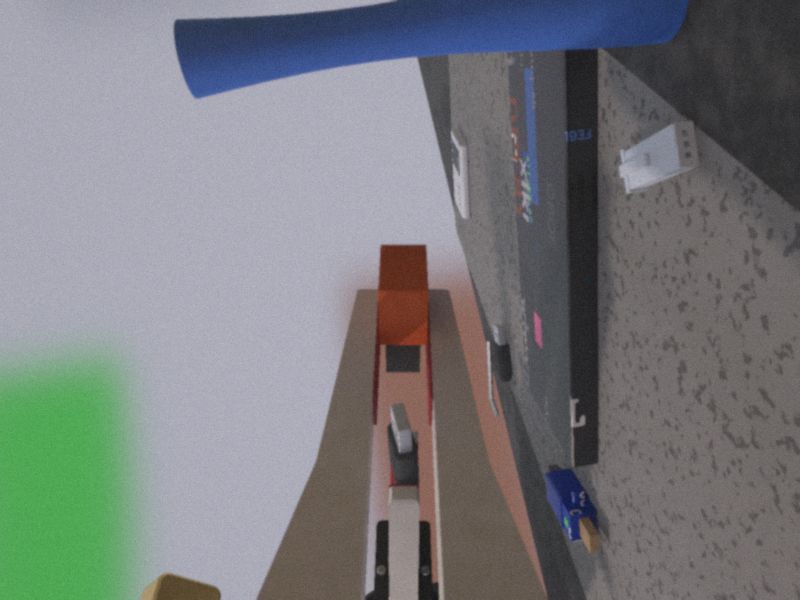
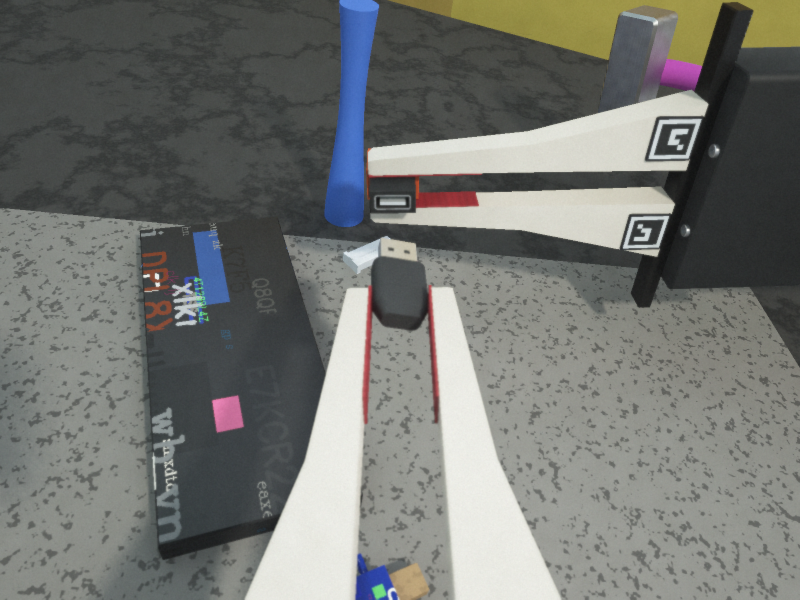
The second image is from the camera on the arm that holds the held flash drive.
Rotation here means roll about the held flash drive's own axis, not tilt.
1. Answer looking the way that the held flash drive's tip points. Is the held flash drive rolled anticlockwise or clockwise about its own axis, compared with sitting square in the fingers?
clockwise

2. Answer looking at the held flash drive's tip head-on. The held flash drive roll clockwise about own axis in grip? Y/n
no

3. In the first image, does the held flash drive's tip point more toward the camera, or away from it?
toward

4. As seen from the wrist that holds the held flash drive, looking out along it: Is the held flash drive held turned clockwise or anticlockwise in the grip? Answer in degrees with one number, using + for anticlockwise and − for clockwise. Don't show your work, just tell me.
-14

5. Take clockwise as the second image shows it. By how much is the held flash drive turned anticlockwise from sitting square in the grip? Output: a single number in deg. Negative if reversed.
-14
